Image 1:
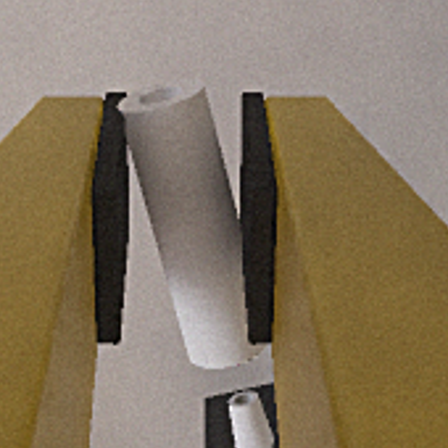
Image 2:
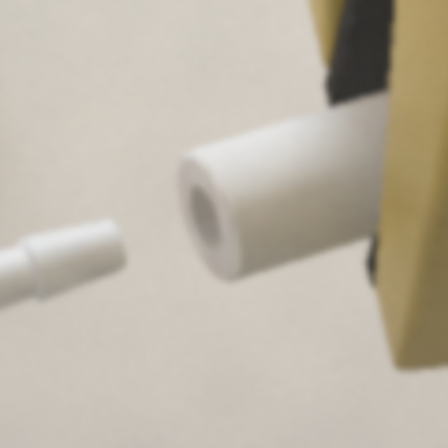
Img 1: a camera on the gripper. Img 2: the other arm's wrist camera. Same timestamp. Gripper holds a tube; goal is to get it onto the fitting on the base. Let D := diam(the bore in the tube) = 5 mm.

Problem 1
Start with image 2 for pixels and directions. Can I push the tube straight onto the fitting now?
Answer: Yes. It's lined up and straight, so slide it straight on.
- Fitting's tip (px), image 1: (243, 399)
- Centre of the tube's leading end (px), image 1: (229, 348)
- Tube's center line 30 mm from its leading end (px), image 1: (164, 108)
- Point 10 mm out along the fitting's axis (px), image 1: (223, 325)
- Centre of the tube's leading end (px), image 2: (205, 218)
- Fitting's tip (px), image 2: (115, 245)
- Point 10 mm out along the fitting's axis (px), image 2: (246, 205)
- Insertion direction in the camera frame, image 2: [-0.95, 0.28, -0.17]
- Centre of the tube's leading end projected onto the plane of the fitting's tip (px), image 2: (115, 246)
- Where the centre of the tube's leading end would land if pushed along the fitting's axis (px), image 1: (243, 398)
